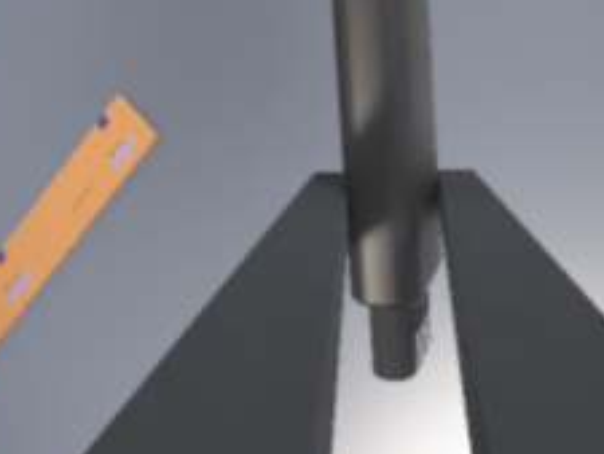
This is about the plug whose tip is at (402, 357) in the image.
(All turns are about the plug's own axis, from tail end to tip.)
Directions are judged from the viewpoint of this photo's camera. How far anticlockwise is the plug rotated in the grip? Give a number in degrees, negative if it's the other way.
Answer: -14

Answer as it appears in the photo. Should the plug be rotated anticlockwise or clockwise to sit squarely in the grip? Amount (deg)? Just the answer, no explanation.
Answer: 14° anticlockwise

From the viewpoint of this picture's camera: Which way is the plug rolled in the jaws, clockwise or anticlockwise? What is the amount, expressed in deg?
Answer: 14° clockwise

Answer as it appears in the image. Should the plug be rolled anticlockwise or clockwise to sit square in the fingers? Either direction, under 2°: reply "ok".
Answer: anticlockwise

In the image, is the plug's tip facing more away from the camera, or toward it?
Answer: away
